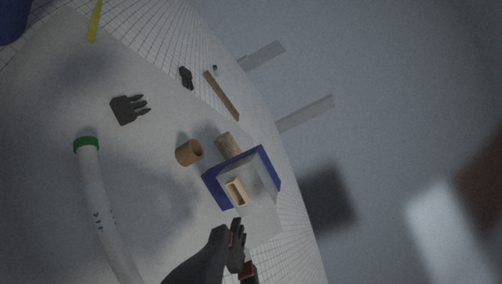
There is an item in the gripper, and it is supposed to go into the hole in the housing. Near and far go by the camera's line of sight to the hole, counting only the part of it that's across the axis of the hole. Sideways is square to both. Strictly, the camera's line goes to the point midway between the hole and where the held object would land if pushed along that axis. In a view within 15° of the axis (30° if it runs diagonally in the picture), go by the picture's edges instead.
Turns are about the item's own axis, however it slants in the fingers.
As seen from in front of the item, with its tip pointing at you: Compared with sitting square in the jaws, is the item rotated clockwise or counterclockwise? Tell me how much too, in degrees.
15° counterclockwise

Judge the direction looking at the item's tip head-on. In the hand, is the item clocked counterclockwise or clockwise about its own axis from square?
counterclockwise

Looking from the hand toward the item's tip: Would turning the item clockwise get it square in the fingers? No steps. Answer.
no
